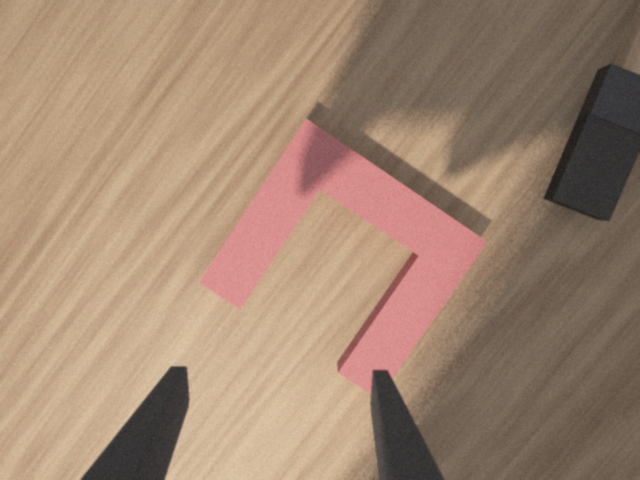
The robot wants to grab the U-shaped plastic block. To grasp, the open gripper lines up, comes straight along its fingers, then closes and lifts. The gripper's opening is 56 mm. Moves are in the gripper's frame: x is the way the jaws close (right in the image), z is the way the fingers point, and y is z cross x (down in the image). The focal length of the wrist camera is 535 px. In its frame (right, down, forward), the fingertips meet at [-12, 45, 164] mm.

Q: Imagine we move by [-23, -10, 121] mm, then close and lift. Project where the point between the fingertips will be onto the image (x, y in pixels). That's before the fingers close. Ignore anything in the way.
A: [250, 224]

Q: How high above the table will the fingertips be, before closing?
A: 8 mm

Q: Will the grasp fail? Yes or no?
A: No

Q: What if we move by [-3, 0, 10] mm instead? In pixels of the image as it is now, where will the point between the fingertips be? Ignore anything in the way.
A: [271, 366]

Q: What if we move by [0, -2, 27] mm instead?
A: [284, 334]

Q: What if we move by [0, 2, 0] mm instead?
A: [280, 391]

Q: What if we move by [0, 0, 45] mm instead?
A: [288, 314]

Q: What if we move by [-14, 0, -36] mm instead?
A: [213, 472]

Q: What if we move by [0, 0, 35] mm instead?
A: [286, 327]

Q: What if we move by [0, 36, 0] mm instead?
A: [280, 476]

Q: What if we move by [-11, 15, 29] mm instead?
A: [254, 372]
